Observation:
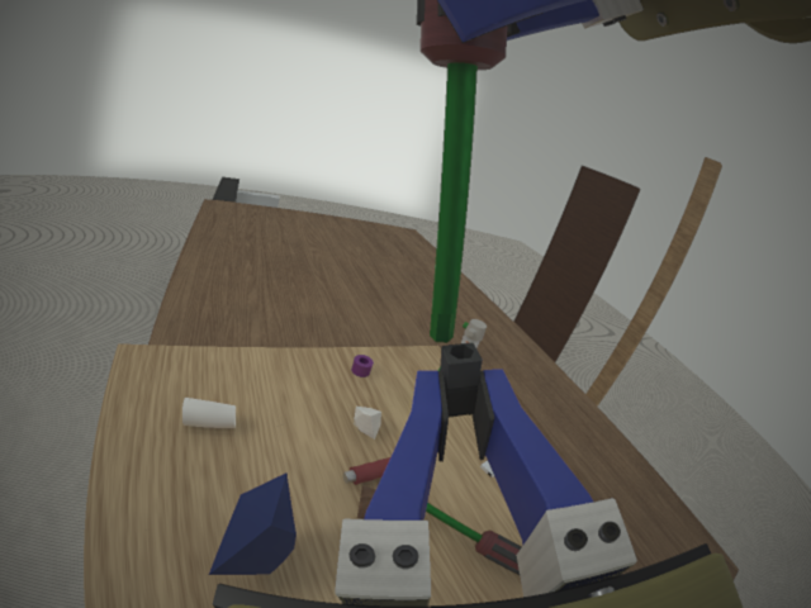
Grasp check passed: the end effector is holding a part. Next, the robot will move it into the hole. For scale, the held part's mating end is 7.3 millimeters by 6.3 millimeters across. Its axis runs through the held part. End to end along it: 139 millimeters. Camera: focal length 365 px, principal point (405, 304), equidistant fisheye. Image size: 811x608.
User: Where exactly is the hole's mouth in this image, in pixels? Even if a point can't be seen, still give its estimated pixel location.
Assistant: (461, 352)

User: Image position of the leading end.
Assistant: (441, 337)

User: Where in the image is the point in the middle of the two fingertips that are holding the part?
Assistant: (439, 18)

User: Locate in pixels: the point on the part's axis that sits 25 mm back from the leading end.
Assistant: (448, 259)

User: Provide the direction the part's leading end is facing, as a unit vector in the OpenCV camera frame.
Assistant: [-0.04, 0.88, 0.47]

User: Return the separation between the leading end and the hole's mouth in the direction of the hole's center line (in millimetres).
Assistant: 1.9

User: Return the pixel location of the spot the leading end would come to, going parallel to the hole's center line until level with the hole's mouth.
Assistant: (441, 342)

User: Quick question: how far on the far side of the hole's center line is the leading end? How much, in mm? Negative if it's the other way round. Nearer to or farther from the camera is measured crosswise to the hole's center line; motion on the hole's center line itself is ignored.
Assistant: 4.0

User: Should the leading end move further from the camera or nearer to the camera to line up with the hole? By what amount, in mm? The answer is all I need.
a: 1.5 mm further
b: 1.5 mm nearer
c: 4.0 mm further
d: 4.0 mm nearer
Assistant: d

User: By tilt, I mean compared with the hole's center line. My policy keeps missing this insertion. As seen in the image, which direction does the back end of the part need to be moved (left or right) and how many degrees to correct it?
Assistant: Left, 2 degrees

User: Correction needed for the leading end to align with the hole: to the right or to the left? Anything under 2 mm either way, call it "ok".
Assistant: Right

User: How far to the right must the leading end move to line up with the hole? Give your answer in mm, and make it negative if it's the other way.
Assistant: 6.4

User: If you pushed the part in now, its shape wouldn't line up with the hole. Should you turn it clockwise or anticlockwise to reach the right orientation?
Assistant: Turn it anticlockwise.

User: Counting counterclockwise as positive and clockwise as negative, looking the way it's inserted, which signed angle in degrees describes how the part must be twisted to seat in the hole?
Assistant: 13°

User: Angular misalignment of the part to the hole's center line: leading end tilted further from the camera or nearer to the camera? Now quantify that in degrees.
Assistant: 1° nearer

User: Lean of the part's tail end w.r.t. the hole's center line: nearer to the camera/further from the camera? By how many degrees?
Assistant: 1° further
